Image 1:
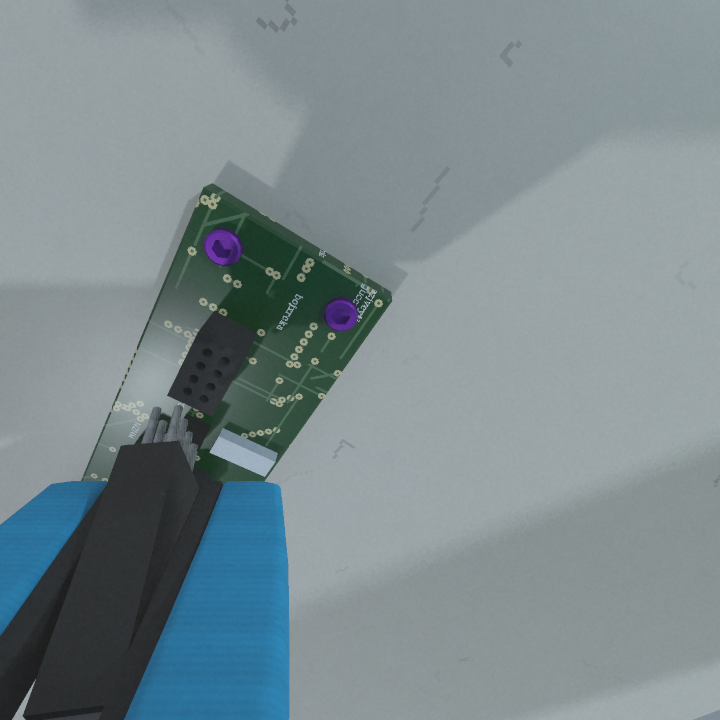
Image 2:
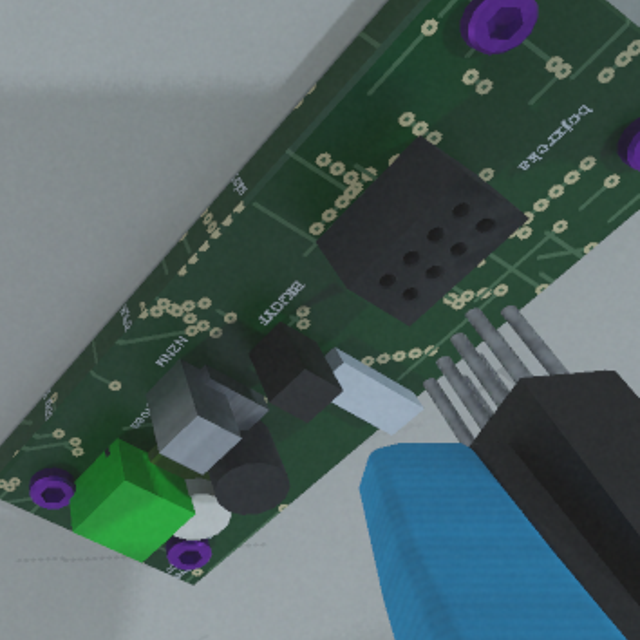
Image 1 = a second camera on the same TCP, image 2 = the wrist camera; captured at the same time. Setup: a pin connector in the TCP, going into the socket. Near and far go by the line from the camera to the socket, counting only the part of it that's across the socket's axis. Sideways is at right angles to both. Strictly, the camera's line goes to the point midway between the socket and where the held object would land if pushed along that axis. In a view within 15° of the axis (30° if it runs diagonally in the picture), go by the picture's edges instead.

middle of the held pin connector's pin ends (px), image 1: [176, 428]
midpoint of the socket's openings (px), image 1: [205, 376]
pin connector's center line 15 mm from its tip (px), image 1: [147, 542]
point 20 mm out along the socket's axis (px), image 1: [143, 479]
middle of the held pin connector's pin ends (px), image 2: [467, 347]
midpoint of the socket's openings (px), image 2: [435, 254]
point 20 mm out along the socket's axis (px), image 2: [605, 440]
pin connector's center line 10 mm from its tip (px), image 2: [558, 474]
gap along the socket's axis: 8.7 mm
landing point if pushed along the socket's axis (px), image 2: [411, 279]
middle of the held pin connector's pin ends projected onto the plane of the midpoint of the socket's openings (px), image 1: [199, 390]
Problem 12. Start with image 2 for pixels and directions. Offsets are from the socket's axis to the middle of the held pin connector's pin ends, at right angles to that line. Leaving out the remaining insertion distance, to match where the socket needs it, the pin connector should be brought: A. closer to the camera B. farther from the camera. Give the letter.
A
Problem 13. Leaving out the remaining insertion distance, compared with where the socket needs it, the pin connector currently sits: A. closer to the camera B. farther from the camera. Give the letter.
B
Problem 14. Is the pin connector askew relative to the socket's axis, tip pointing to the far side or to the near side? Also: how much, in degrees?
14 deg to the near side
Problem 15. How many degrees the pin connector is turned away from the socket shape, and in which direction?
32° counterclockwise
